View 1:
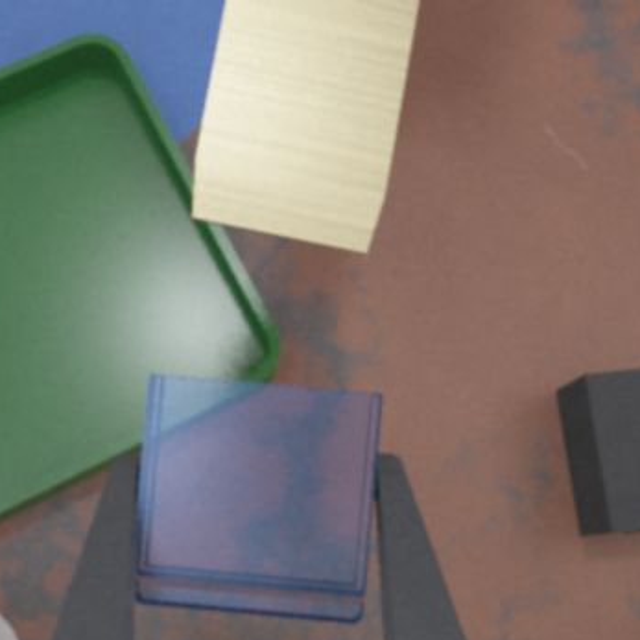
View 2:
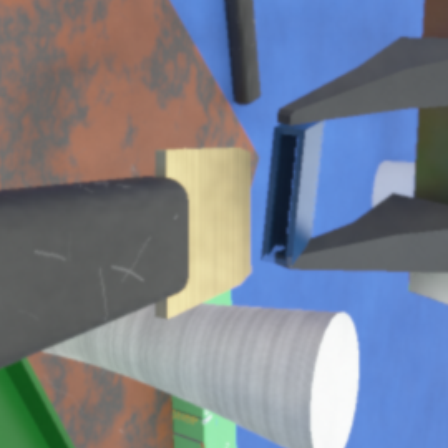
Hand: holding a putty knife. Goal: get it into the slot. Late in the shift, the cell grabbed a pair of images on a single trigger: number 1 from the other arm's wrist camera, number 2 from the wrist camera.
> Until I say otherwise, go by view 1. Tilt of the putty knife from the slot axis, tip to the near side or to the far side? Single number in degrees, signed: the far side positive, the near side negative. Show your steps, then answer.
Tip at [280, 235]
30 mm back along its center line: [319, 24]
If it were straight, that would be at [299, 11]
The difference has a component of 9.3 px to the far side
At about 3.37 px/mm, that's 9.3 / 3.37 = 2.8 mm
Its rear end leans asin(2.8 / 30) = 5° that way, so its tip points to the near side
So: -5
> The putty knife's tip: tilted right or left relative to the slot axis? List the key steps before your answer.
Tip at [280, 235]
30 mm back along its center line: [319, 24]
If it were straight, that would be at [299, 11]
The difference has a component of 20.6 px right
At about 7.42 px/mm, that's 20.6 / 7.42 = 2.8 mm
Its rear end leans asin(2.8 / 30) = 5° that way, so its tip points left
So: Left
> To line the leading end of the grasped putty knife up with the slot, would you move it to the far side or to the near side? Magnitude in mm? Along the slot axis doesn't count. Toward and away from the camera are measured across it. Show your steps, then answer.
View 1: tip at [280, 235], slot at [266, 384]
View 2: tip at [248, 212], slot at [282, 196]
Let g be the gap along the axis, d the offset away from view 1's camera, and s the offset to the right in view 1
s ≈ 0.0 mm
In view 1 it looks 20.0 mm out along the axis: 1.0 g - 0.05 d = 20.0
In view 2 it looks -2.1 mm across the axis (down is positive): -0.76 d - 0.65 s = -2.1
Solving: g = 20.1 mm, d = 2.8 mm
So: 2.8 mm to the near side
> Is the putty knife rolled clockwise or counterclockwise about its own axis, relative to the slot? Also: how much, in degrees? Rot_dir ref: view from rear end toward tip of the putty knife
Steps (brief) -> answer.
Across its tip, its midline runs from [193, 217] to [365, 253]
Matched to the slot, that would run from [194, 221] to [366, 250]
So it's rolled about 7° counterclockwise
So: 7 deg counterclockwise
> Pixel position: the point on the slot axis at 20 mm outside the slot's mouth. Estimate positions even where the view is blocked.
[280, 232]
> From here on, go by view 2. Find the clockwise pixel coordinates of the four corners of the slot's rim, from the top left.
[279, 133], [298, 135], [285, 260], [267, 256]
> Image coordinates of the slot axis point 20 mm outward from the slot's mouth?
[263, 214]
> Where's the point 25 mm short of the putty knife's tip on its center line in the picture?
[201, 223]
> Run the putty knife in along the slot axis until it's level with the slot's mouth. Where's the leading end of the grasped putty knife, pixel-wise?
[268, 195]
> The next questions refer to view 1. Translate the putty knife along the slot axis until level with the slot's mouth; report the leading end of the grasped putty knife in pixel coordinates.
[266, 386]
